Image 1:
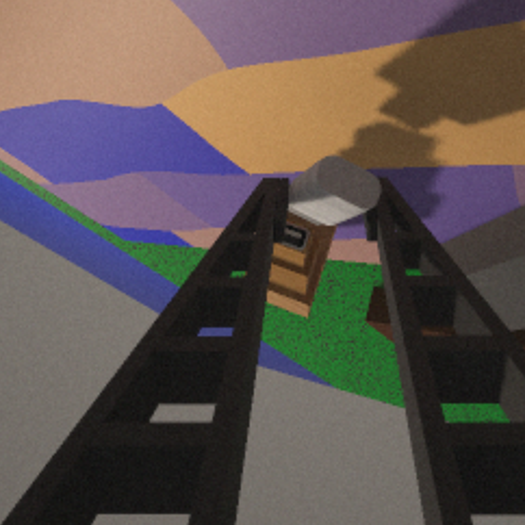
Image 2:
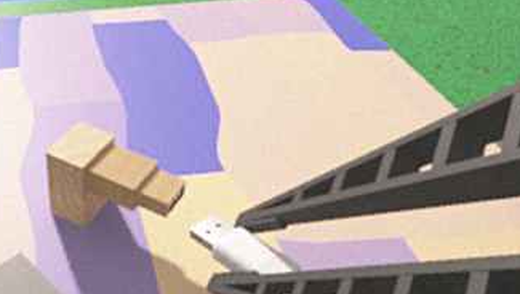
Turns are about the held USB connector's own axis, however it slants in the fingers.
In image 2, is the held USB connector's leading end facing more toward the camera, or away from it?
away
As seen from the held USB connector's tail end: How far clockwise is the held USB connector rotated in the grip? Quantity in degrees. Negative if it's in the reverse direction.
23
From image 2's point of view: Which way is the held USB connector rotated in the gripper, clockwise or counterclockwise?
clockwise
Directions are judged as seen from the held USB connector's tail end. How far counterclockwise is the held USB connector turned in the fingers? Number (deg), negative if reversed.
-23
